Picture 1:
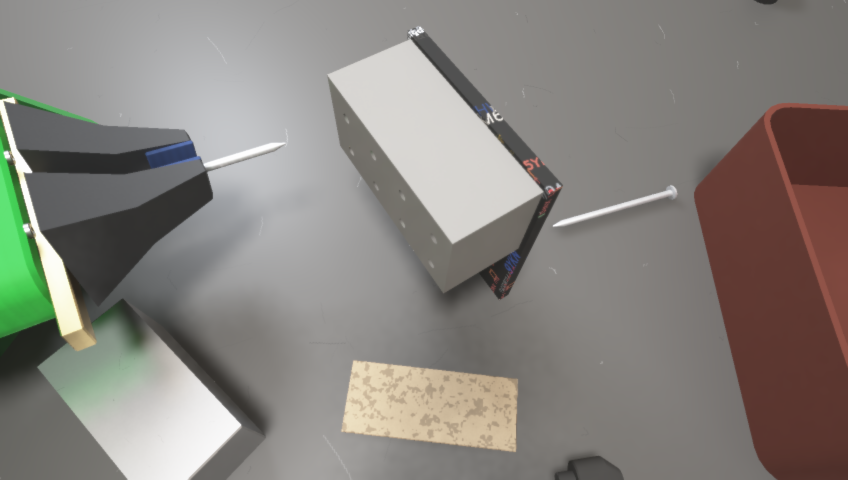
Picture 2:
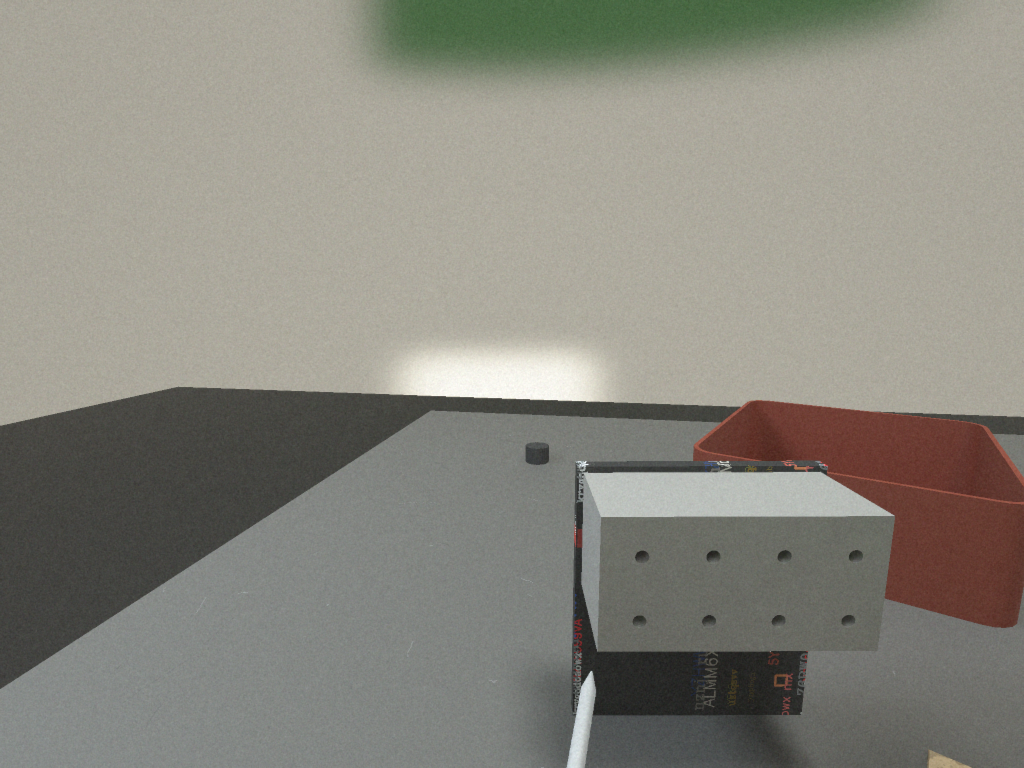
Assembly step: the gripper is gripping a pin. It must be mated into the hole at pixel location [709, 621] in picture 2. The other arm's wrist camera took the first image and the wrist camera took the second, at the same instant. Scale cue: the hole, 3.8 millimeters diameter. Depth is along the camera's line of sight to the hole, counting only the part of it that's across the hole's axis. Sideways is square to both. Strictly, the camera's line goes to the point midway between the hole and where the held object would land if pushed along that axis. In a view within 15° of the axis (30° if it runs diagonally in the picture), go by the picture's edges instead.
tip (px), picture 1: (285, 143)
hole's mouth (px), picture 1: (375, 185)
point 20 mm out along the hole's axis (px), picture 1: (328, 210)
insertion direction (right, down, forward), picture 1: [0.84, -0.47, 0.27]
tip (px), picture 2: (591, 672)
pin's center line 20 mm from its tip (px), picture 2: (578, 752)
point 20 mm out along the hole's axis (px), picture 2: (740, 674)
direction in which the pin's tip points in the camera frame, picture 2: [0.27, -0.29, 0.92]
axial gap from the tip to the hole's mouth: 20 mm
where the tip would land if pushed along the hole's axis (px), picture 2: (580, 619)
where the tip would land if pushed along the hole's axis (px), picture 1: (331, 122)
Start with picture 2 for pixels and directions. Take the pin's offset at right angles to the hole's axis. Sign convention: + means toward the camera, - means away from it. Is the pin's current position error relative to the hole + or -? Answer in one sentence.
The error is +.
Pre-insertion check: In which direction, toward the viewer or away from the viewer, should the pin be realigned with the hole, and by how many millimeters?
Away from the viewer, 14 mm
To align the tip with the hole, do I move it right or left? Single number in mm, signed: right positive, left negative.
32
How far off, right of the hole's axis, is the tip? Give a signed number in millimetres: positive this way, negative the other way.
-32
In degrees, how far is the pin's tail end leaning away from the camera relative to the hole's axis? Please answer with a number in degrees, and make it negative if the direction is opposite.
1
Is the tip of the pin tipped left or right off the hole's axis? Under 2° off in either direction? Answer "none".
right
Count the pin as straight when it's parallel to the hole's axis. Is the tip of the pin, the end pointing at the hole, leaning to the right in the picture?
Yes
